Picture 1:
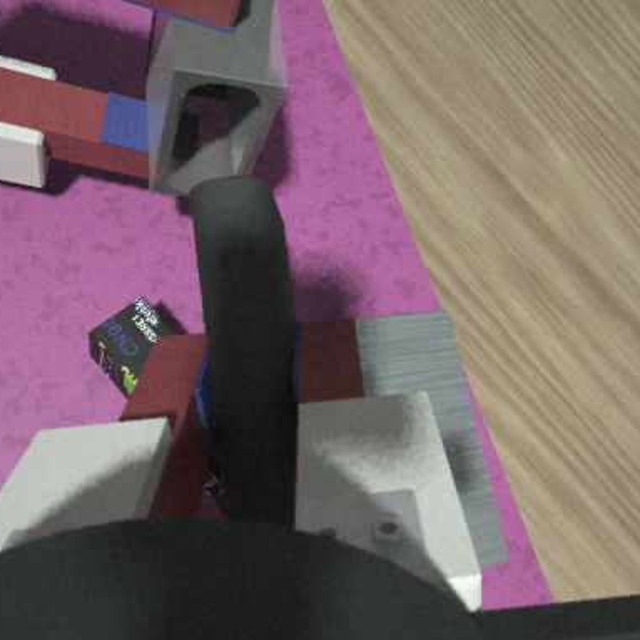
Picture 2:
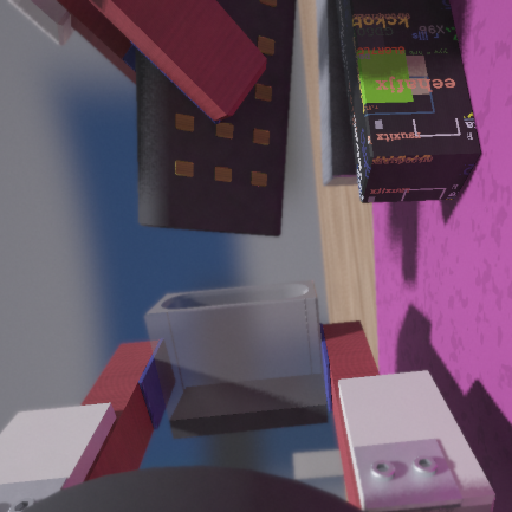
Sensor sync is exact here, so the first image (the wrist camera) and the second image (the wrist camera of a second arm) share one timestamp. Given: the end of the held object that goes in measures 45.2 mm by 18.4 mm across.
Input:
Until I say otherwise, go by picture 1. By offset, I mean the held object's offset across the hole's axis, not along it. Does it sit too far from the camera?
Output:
No.

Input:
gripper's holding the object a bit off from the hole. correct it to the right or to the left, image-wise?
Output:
to the left

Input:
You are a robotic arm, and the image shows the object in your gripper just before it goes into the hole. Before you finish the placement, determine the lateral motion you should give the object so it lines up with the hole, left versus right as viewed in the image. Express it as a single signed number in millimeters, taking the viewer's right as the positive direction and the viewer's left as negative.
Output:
-6.2 mm

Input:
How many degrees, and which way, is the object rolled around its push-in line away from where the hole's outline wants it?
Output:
24° counterclockwise.

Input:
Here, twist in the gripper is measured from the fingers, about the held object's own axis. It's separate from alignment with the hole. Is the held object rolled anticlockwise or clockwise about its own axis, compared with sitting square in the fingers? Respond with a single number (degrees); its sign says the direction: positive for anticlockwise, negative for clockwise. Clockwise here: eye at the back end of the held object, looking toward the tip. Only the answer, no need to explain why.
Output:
0

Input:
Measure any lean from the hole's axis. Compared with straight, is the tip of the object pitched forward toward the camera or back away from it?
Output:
The tip is pitched forward toward the camera.

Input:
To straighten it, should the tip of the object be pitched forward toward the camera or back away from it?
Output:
The tip should be pitched back away from the camera.

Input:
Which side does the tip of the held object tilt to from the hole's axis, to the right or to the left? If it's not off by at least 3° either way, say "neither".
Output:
neither

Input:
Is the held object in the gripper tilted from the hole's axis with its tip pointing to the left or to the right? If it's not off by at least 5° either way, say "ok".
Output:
ok

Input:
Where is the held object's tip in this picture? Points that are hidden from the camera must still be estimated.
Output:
(241, 208)

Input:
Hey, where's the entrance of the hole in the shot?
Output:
(211, 146)

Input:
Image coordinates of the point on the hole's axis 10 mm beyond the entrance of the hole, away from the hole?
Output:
(214, 179)

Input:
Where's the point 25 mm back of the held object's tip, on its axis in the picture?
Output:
(253, 305)

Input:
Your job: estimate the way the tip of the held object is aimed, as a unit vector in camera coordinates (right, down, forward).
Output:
[-0.14, -0.99, 0.10]

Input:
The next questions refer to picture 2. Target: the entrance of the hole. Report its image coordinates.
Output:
(235, 295)

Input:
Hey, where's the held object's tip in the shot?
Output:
(213, 231)

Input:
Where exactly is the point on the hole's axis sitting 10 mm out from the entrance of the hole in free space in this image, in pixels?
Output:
(231, 265)

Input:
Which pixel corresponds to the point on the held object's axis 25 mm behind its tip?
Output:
(215, 148)

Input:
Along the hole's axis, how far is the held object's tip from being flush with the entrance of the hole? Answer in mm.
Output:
20.8 mm

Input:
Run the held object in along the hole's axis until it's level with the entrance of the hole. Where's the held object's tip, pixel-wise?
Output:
(223, 293)

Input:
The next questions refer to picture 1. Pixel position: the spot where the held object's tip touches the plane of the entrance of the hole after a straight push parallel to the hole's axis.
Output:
(235, 137)
